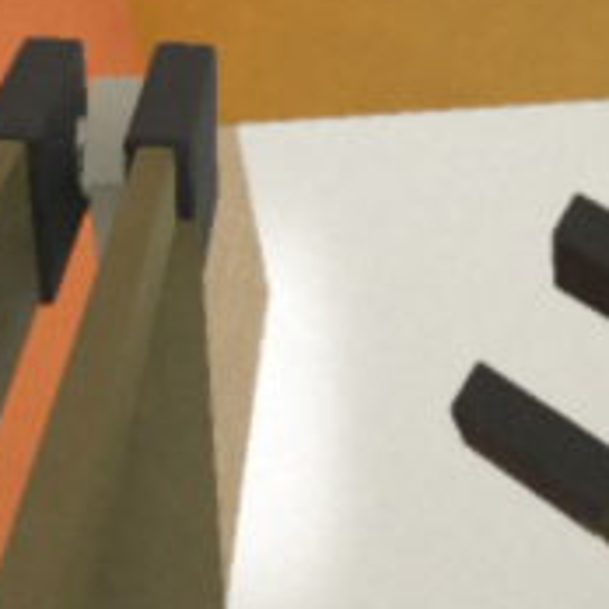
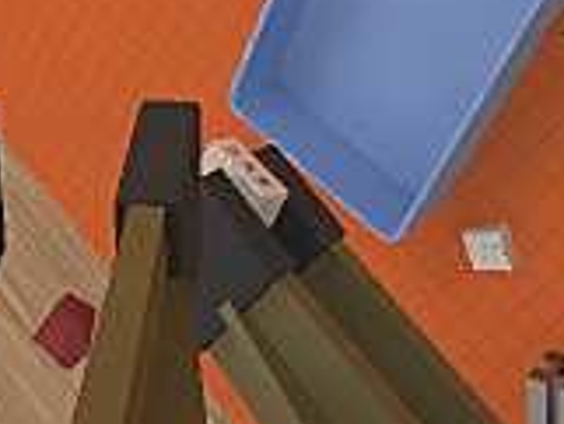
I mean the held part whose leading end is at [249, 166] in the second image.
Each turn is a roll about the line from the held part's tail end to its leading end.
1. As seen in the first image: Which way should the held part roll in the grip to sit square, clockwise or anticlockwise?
clockwise
